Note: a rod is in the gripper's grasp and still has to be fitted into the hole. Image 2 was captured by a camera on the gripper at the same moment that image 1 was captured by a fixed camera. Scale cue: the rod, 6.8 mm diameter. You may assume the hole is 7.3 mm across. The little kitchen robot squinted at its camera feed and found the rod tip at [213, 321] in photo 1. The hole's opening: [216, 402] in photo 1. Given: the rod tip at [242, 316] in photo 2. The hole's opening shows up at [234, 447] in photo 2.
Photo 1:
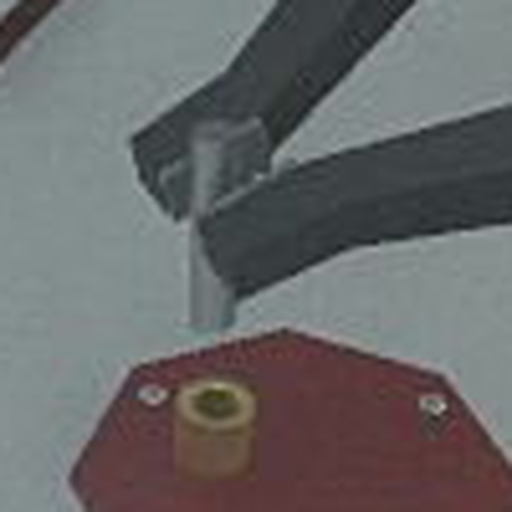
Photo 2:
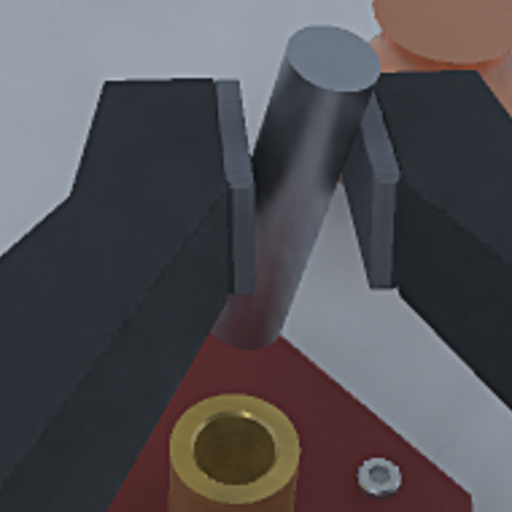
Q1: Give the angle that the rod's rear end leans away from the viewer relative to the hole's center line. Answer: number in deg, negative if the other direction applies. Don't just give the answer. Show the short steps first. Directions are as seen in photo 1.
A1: If it were straight, the rod would be seen about 51° from end-on
It's seen about 60° from end-on
Its rear end leans 60 - 51 = 9° away from the viewer, so its tip points toward the viewer
Answer: 9
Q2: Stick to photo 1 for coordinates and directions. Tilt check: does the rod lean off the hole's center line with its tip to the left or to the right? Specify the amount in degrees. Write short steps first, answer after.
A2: Tip at [213, 321]
20 mm back along its center line: [214, 194]
If it were straight, that would be at [225, 207]
The difference has a component of 11.9 px to the left
At about 7.16 px/mm, that's 11.9 / 7.16 = 1.7 mm
Its rear end leans asin(1.7 / 20) = 5° that way, so its tip points to the right
Answer: 5 degrees right
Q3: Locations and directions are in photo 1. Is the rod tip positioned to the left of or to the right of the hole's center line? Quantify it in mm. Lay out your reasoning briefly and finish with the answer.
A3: Tip at [213, 321], hole at [216, 402]
Gap along the axis ≈ 15.8 mm
Pushed straight in, it lands at [204, 405]
Its miss has a component of 11.6 px to the left
Scale that way ≈ 6.7 px/mm
Offset = 11.6 / 6.7 = 1.7 mm
Answer: 1.7 mm left
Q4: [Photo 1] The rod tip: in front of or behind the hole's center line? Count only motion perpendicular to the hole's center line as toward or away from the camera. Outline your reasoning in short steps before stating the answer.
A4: Photo 1: tip at [213, 321], hole at [216, 402]
Photo 2: tip at [242, 316], hole at [234, 447]
Let g be the gap along the axis, d the offset away from photo 1's camera, and s the offset to the right in photo 1
s ≈ -1.7 mm
In photo 1 it looks 11.4 mm out along the axis: 0.76 g + 0.65 d = 11.4
In photo 2 it looks 0.0 mm across the axis (right is positive): 0.88 d - 0.47 s = 0.0
Solving: g = 15.8 mm, d = -0.9 mm
Answer: in front
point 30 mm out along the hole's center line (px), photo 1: [234, 238]
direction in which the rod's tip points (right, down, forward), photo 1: [0.01, 0.73, 0.68]
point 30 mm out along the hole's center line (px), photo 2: [249, 217]
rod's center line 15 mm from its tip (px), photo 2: [285, 195]
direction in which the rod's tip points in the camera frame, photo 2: [-0.22, 0.68, 0.70]
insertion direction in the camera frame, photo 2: [-0.04, 0.71, 0.71]
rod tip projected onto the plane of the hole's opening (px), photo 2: [235, 428]
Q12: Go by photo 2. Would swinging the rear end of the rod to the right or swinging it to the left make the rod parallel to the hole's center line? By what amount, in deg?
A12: 10 degrees left
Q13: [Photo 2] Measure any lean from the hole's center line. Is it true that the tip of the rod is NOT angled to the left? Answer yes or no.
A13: no
